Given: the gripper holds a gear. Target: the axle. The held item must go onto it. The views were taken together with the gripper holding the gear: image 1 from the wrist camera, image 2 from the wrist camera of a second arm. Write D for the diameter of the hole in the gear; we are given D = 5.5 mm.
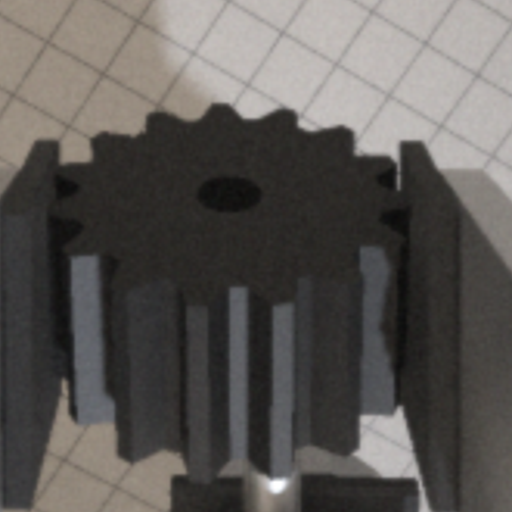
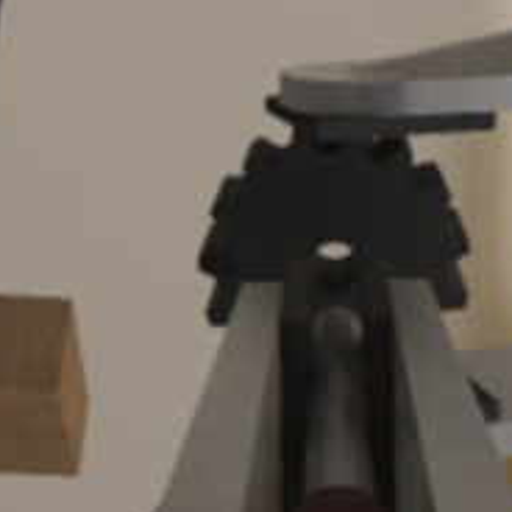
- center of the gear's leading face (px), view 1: [230, 354]
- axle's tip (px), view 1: [272, 456]
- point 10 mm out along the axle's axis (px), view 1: [273, 360]
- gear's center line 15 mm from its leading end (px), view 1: [229, 201]
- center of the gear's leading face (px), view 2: [334, 268]
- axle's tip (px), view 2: [336, 331]
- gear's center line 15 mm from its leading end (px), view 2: [334, 236]
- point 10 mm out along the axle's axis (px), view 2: [335, 303]
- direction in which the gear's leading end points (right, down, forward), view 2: [0.01, 0.01, -1.00]
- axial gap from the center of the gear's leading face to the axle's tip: 11 mm
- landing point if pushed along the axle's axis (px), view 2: [335, 295]
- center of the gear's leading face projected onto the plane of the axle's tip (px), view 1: [230, 455]

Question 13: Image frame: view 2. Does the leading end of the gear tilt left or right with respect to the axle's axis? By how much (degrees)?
0 deg

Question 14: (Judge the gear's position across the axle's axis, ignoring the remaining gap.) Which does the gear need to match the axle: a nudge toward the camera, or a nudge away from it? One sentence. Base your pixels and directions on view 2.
It needs a nudge away from the camera.
